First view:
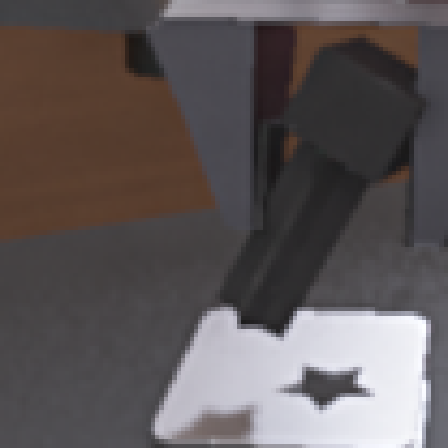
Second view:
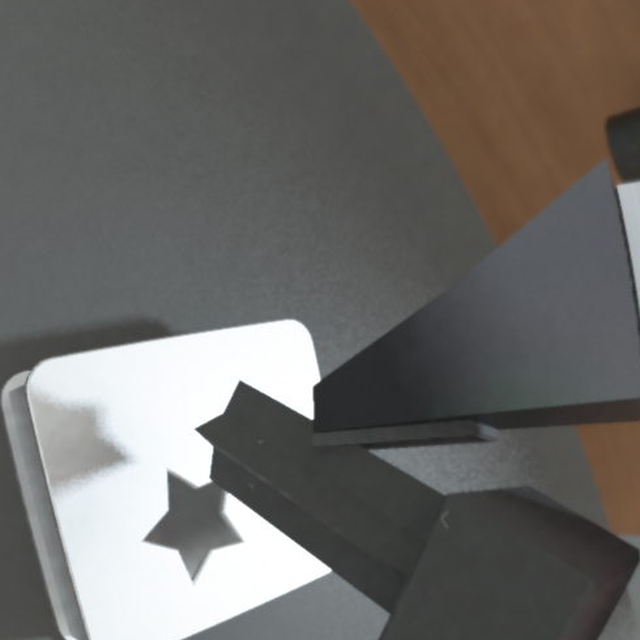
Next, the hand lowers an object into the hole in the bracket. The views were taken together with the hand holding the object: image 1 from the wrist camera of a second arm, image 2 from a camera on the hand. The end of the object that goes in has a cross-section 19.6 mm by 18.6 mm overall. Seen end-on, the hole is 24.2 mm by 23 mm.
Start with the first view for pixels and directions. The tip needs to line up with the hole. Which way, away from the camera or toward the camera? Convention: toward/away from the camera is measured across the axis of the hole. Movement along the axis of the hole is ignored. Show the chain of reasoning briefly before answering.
The first view: tip at x=254, y=315, hole at x=327, y=385
The second view: tip at x=236, y=430, hole at x=196, y=522
Let g be the gap along the axis, d the offset away from the first view's camera, and s the offset to the right in the first view
s ≈ -17.3 mm
In the first view it looks 17.5 mm out along the axis: 0.88 g + 0.47 d + 0.01 s = 17.5
In the second view it looks -17.5 mm across the axis (down is positive): -0.51 d + 0.86 s = -17.5
Solving: g = 17.3 mm, d = 5.1 mm
Answer: toward
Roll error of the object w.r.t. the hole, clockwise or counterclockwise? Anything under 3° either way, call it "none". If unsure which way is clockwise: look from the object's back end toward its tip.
clockwise
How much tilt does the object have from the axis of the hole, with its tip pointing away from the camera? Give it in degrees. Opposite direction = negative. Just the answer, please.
4
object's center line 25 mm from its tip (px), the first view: x=299, y=232
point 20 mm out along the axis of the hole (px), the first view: x=325, y=312
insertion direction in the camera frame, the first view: [-0.02, 0.89, 0.45]
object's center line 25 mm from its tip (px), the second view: x=333, y=492
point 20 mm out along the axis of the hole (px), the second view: x=254, y=528
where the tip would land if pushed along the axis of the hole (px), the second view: x=187, y=435
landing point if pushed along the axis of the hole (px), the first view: x=257, y=377
